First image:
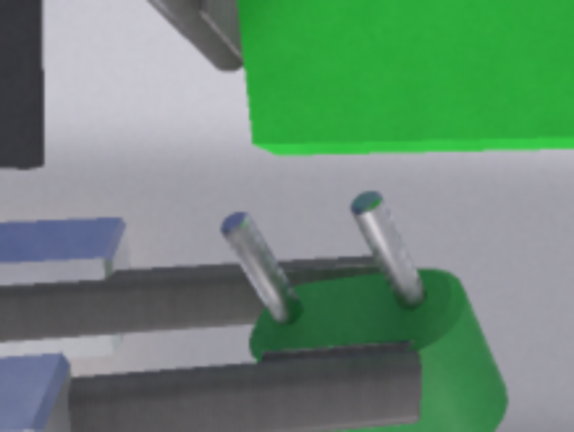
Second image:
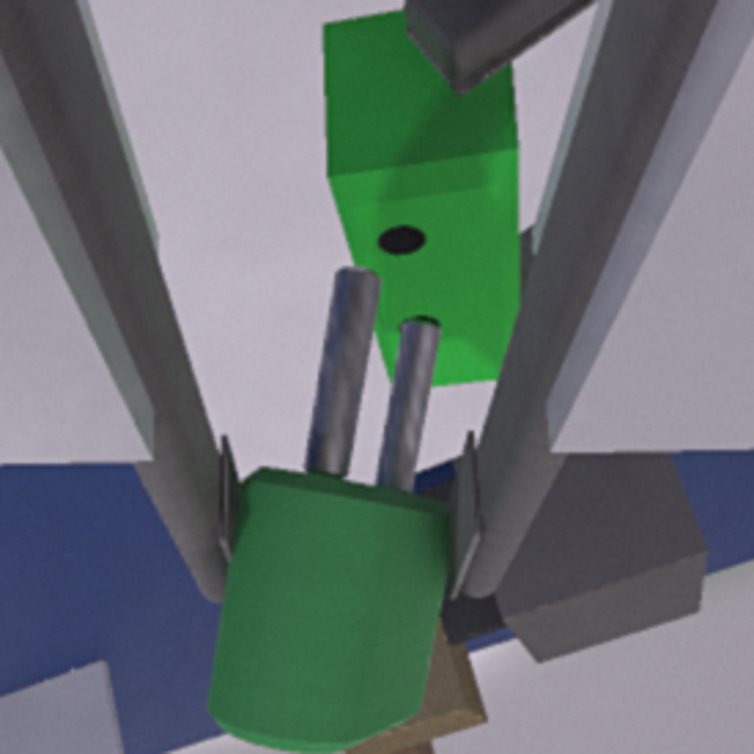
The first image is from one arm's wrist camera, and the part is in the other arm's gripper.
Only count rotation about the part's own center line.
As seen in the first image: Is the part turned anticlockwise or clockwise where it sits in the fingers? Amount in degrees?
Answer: 23 deg clockwise
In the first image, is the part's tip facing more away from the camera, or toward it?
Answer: toward
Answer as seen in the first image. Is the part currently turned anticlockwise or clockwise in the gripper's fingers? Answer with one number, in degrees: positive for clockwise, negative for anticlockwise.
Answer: +23
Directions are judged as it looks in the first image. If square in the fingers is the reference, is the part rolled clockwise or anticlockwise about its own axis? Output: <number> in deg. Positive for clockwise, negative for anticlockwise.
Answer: +23
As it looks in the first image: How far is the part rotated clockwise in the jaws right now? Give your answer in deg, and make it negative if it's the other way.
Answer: +23
